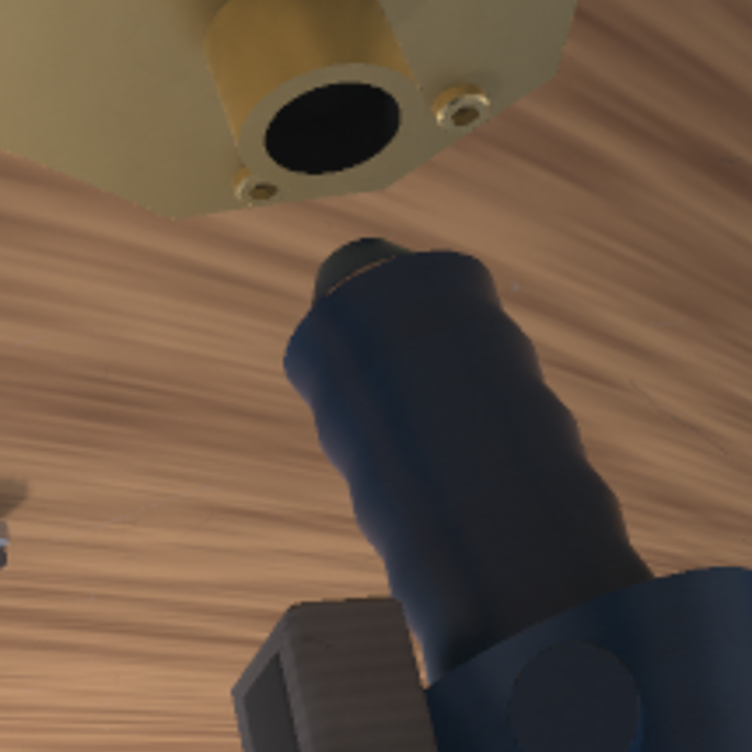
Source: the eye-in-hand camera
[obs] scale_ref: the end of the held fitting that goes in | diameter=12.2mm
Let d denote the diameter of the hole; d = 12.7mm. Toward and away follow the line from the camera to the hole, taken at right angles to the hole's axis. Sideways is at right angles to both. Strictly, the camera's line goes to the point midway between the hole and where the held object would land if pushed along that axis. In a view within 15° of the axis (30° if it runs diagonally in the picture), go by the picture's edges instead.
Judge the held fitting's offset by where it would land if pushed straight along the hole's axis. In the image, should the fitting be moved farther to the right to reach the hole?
Yes
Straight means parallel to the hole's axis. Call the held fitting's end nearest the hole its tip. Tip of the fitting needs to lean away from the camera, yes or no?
No
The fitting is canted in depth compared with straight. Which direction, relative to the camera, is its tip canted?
Away from the camera
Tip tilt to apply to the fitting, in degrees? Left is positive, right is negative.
-9°
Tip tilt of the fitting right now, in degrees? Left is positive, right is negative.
+9°
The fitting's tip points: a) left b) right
a
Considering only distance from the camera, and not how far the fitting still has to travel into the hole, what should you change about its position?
Move it farther from the camera
